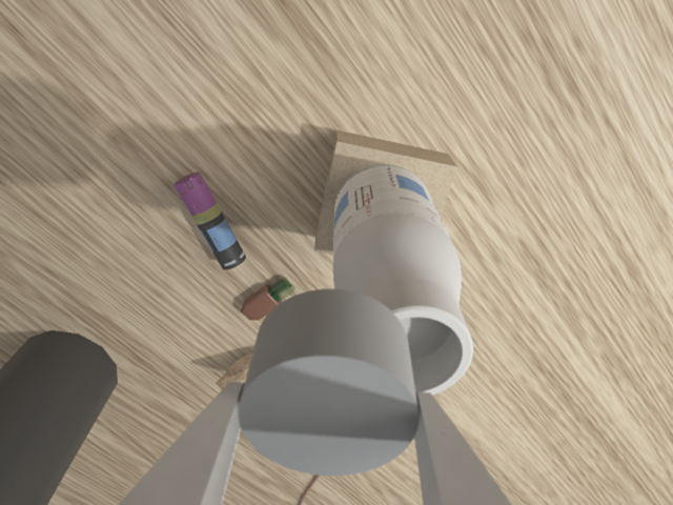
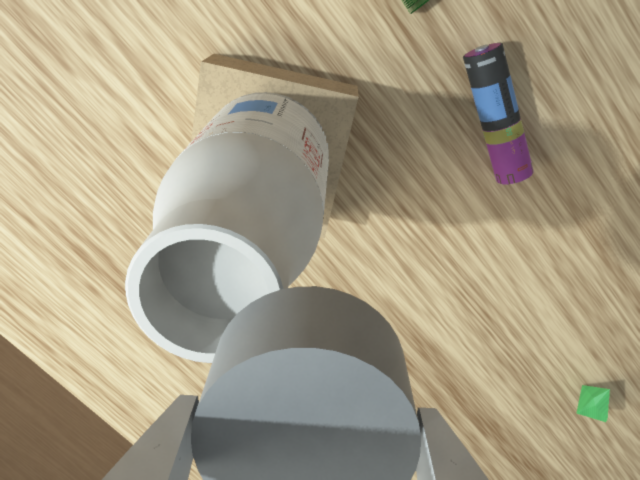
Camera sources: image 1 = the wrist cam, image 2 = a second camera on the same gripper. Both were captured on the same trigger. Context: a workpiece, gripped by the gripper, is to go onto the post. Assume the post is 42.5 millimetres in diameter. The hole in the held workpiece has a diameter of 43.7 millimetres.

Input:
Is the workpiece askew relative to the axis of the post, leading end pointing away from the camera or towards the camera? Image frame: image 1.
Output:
towards
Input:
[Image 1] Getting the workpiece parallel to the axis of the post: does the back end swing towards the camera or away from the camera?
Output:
towards
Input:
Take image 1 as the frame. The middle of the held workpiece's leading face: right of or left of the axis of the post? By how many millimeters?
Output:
left, 26.8 mm
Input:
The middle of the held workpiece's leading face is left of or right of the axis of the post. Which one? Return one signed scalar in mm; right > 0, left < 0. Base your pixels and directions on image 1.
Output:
-26.8
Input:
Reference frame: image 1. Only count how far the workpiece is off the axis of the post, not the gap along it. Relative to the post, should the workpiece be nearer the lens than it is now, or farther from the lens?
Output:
Farther
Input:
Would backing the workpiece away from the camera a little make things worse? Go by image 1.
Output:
No
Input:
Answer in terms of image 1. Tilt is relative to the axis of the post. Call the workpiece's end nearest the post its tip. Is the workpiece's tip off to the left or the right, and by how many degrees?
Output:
The right, 2°
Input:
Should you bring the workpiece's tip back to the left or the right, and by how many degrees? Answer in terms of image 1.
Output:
The left, 2°
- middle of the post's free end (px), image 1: (413, 356)
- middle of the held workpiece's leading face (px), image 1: (332, 349)
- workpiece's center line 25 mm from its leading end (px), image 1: (328, 413)
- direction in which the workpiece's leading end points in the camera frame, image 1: [0.03, -0.53, 0.85]
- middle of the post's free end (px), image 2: (204, 299)
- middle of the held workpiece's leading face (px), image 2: (309, 371)
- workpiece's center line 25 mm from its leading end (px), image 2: (306, 438)
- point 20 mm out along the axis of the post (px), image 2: (185, 342)
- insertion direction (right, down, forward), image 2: [0.04, -0.42, 0.91]
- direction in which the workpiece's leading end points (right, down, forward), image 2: [0.02, -0.36, 0.93]
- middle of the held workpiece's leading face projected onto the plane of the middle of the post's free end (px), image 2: (312, 343)
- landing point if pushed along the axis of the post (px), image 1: (332, 326)
